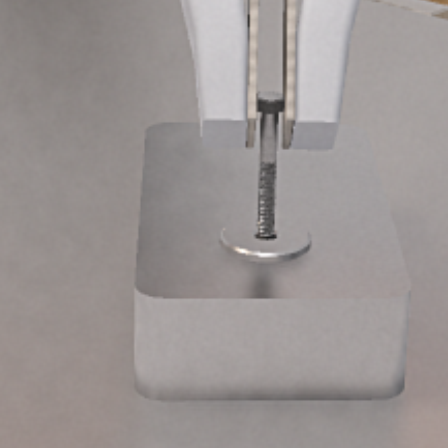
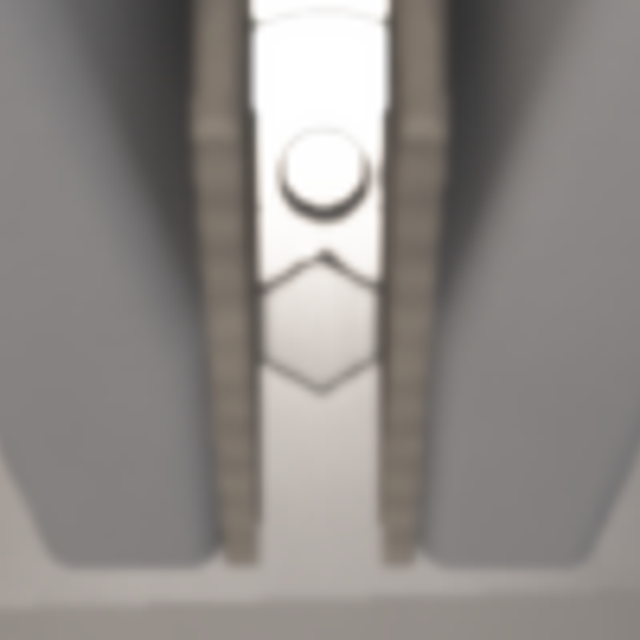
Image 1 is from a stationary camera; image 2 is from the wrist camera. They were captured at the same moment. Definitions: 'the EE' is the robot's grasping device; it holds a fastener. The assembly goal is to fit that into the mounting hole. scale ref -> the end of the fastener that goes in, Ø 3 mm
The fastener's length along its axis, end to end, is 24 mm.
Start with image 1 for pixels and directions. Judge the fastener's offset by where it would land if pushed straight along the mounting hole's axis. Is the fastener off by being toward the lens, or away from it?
Toward the lens, 5 mm.
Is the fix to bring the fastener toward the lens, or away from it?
Away from the lens, 5 mm.
